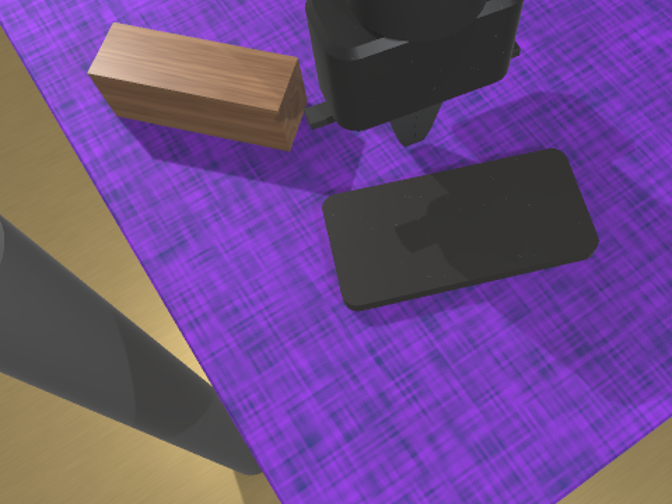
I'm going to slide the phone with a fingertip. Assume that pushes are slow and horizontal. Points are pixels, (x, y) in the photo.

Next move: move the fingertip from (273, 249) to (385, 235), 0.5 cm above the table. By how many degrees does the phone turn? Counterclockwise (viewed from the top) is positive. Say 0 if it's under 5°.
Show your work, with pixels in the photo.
In the photo, it goes mostly right.
The center of mass is at (458, 226).
The push's line passes through the center of mass.
Pushing right, through the center of mass, slides it with almost no turn.
Answer: 0
